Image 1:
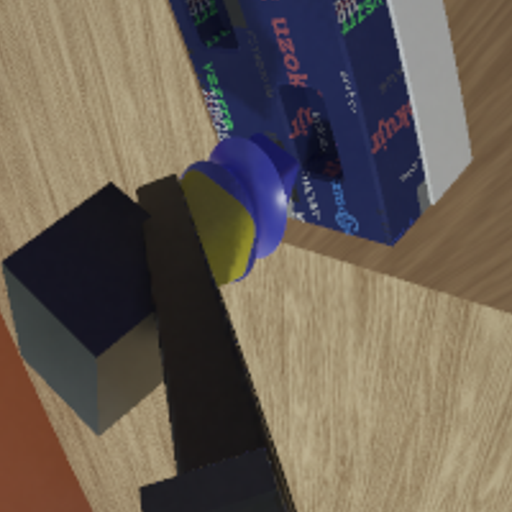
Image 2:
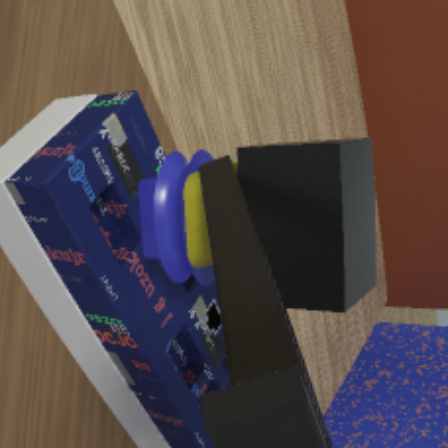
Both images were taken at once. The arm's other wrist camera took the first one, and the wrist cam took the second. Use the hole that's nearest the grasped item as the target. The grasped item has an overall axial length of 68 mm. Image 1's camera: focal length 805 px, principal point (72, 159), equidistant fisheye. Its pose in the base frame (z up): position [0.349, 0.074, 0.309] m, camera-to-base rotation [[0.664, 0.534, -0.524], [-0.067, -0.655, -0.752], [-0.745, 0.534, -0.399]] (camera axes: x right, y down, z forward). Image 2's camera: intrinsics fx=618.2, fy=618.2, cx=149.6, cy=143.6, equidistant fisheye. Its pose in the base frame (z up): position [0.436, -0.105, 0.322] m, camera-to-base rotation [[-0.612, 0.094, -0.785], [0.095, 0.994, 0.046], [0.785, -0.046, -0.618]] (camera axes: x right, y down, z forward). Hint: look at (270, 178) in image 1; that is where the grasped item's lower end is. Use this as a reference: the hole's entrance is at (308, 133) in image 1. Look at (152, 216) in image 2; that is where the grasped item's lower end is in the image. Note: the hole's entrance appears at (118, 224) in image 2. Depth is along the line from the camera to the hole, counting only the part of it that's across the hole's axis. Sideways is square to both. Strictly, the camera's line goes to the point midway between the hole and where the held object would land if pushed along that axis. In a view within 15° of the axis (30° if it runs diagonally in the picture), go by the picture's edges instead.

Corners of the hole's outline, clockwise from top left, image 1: (273, 85), (318, 90), (342, 182), (300, 172)
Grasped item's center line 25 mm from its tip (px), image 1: (199, 238)
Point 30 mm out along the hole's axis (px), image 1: (229, 202)
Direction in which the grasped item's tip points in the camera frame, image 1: [0.75, -0.53, 0.39]
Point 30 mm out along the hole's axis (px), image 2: (192, 228)
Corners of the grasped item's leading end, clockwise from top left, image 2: (137, 181), (162, 177), (166, 250), (143, 257)
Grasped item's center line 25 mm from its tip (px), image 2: (220, 218)
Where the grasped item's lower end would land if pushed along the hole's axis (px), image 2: (116, 215)
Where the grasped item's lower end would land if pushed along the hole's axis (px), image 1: (309, 144)

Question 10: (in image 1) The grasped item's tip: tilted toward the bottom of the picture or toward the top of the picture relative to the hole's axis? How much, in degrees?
1° down

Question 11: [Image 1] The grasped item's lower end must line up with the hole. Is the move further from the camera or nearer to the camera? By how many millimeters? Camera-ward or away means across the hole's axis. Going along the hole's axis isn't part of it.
2.6 mm nearer

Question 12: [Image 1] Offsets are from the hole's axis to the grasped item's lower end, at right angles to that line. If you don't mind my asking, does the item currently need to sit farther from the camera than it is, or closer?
closer

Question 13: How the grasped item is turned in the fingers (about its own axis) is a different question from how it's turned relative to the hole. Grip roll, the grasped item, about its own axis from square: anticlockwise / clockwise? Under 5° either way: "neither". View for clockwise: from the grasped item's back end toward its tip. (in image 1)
Clockwise

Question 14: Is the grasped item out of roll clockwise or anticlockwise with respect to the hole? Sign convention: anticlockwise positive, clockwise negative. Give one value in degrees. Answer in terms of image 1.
-31

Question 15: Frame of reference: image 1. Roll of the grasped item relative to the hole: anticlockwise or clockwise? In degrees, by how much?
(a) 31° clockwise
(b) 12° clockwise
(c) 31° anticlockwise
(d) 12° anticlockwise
a

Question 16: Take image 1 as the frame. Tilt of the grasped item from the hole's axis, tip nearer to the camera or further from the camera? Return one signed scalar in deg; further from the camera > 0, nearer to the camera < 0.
0

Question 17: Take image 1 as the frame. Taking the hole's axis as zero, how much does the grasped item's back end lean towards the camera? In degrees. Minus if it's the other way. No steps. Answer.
0
